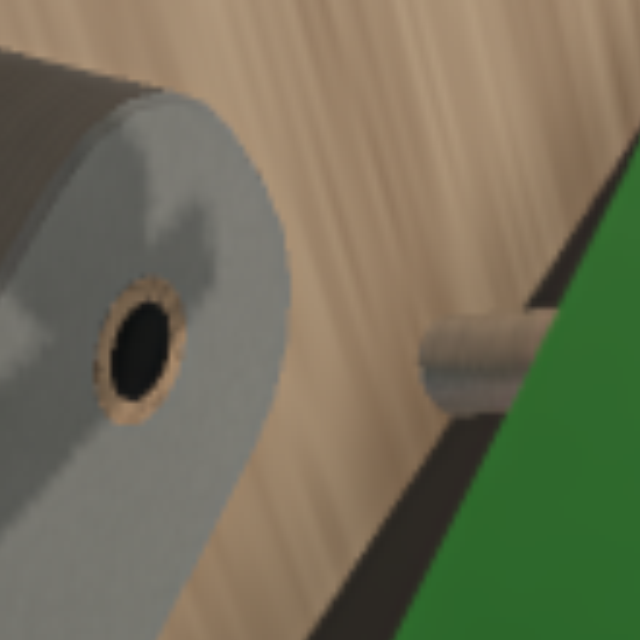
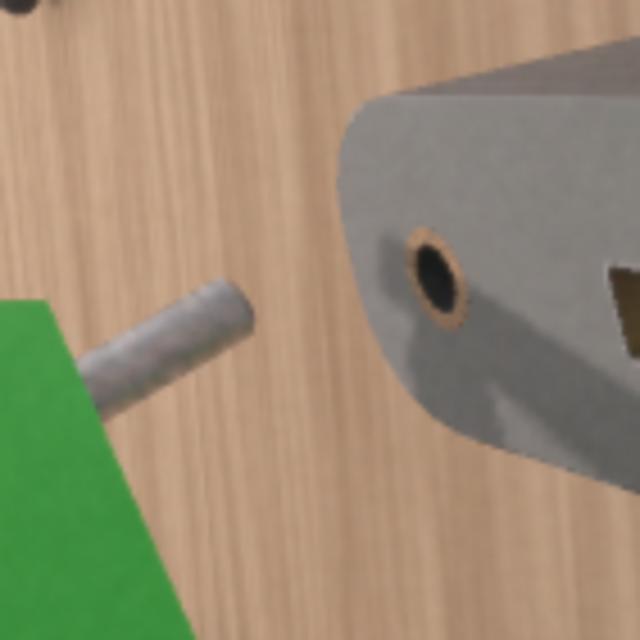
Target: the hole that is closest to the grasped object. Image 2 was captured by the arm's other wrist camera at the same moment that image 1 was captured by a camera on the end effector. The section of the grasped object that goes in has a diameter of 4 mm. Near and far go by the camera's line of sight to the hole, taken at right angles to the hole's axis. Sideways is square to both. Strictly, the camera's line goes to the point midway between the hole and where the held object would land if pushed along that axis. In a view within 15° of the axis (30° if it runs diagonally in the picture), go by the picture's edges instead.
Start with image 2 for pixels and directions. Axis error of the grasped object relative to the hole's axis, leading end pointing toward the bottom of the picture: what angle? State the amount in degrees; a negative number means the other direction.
-14
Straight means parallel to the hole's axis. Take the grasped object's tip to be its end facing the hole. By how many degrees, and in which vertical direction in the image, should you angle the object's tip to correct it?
14° down
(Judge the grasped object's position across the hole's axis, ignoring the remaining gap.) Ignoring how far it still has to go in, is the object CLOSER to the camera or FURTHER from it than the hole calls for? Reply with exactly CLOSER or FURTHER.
FURTHER
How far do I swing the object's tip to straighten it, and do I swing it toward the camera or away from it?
12°, away from the camera
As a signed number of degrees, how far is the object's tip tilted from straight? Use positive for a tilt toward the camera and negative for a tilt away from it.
+12°
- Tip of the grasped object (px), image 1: (439, 366)
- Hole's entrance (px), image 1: (140, 351)
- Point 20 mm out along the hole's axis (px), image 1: (587, 468)
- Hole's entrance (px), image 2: (436, 278)
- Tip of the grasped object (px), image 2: (243, 301)
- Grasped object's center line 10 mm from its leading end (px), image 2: (107, 380)
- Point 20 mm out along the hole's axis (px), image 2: (154, 356)
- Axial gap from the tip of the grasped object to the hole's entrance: 12.0 mm
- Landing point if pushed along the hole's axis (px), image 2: (403, 257)
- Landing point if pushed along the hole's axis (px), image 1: (183, 299)
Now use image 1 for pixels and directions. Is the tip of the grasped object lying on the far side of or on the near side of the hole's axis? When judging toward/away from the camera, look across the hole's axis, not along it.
Far side
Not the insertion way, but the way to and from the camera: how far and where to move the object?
2.2 mm closer to the camera
